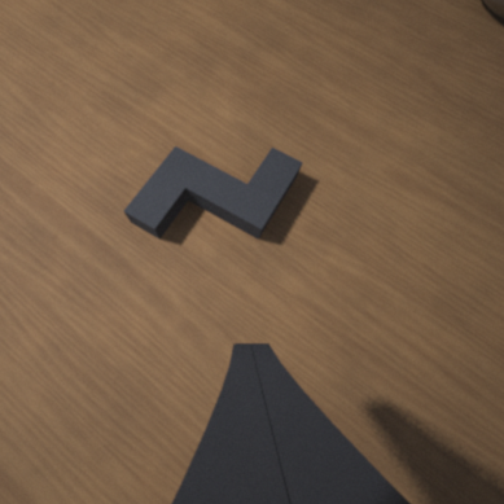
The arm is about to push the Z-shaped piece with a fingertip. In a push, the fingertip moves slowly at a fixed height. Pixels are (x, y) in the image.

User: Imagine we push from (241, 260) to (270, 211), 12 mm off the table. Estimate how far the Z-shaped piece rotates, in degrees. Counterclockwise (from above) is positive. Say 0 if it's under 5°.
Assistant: 16
